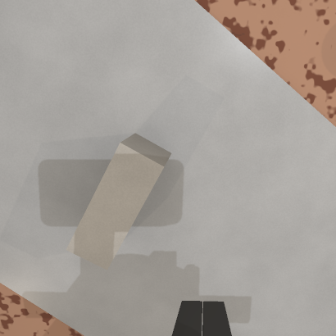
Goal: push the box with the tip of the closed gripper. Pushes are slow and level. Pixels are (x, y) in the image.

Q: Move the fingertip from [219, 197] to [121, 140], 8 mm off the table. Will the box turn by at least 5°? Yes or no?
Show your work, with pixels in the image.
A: In the image, it goes mostly left.
The center of mass is at [121, 198]. Projected to the push's height, it's at [125, 193].
The push's line passes above the center of mass.
Pushing left, above the center of mass, turns it counterclockwise.
Answer: Yes
